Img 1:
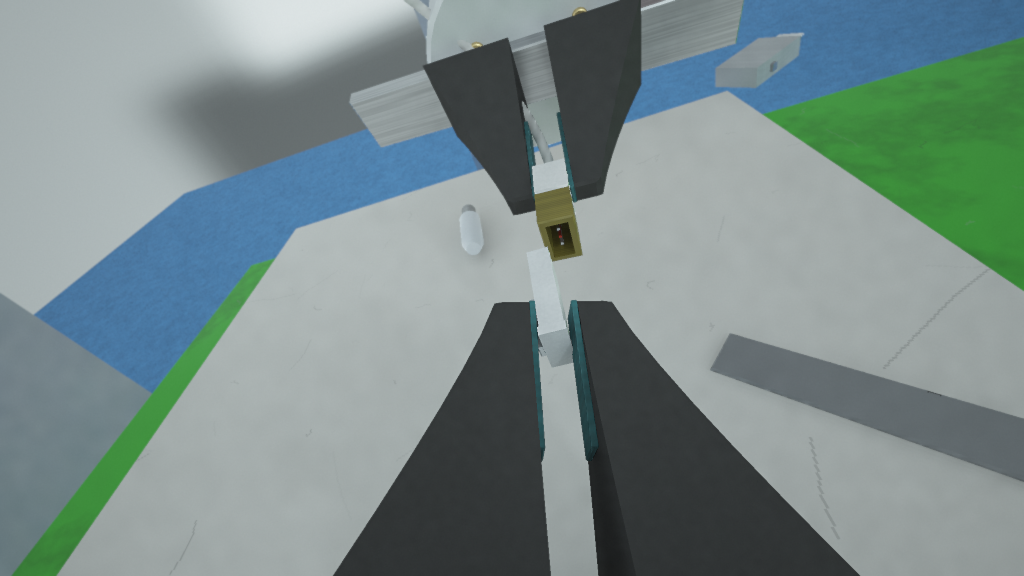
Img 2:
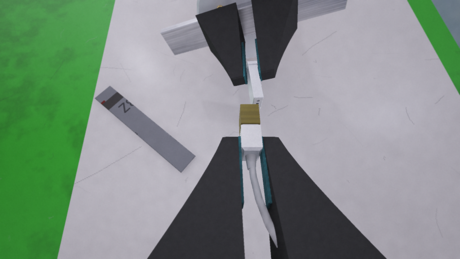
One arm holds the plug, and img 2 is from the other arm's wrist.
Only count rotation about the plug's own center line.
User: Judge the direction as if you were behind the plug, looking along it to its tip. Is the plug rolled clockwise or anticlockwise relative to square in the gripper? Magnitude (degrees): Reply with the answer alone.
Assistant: 17 degrees anticlockwise

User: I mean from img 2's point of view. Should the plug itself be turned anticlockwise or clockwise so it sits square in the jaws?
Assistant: anticlockwise

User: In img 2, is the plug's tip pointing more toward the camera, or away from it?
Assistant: toward

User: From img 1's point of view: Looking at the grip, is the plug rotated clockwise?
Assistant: no
